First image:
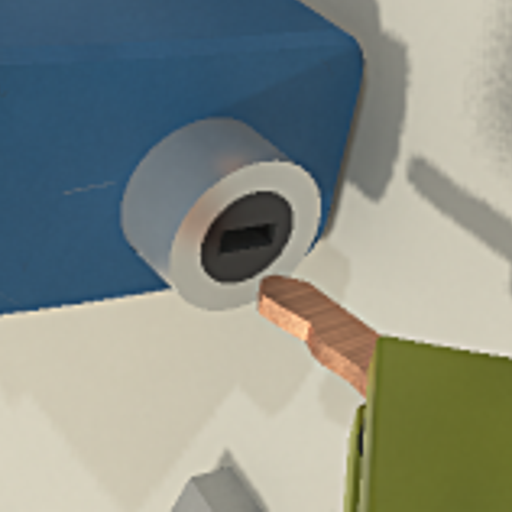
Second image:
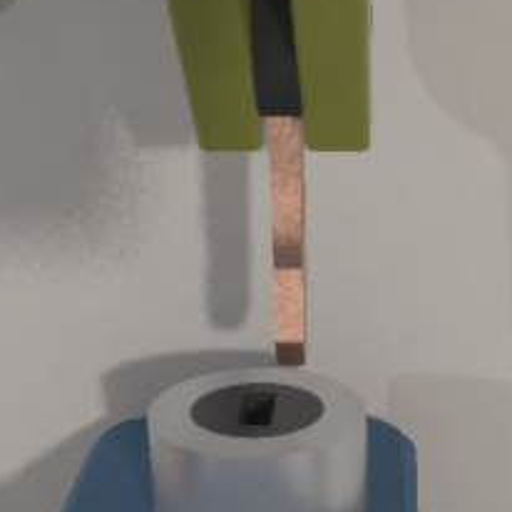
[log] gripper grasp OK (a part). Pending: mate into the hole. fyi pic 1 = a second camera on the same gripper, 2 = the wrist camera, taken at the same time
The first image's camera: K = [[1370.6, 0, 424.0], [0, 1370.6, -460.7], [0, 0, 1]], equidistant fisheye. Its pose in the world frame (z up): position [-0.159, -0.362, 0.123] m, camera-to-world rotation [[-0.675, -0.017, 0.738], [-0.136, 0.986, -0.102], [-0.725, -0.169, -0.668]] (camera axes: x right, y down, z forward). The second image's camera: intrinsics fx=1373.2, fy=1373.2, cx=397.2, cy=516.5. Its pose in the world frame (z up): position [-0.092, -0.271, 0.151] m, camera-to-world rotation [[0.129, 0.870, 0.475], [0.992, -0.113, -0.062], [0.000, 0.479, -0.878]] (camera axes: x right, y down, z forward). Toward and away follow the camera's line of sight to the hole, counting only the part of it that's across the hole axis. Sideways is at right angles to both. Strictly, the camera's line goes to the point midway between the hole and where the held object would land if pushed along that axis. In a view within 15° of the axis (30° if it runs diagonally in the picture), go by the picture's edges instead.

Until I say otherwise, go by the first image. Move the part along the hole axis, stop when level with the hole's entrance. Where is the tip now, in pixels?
(241, 262)

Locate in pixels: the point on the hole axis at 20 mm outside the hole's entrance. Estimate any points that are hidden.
(351, 327)

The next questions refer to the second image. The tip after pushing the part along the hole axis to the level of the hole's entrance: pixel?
(293, 410)

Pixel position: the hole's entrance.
(257, 409)

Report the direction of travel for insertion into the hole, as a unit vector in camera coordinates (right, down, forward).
[-0.01, 0.88, 0.48]

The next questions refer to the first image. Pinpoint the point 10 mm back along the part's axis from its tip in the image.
(323, 328)

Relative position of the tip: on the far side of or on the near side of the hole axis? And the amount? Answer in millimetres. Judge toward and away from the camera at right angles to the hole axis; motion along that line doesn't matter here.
2.4 mm to the far side

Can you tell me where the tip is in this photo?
(266, 285)

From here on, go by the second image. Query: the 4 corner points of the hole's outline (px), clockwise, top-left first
(244, 393), (277, 393), (270, 426), (236, 426)

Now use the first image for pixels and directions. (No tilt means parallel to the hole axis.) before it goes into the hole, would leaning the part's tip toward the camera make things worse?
yes

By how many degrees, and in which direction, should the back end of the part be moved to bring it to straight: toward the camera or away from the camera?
4°, toward the camera

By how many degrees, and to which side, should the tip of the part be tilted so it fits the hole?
3° to the right

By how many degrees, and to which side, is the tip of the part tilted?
3° to the left

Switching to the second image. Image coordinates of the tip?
(292, 361)

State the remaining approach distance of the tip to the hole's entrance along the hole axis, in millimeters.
5.2 mm

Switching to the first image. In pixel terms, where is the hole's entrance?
(247, 237)

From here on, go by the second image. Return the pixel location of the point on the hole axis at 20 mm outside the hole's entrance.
(248, 213)

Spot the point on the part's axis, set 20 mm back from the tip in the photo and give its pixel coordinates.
(287, 153)

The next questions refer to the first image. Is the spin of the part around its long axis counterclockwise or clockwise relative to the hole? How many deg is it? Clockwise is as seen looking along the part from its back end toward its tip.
0°

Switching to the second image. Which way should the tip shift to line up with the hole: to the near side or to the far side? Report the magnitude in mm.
0.4 mm to the far side
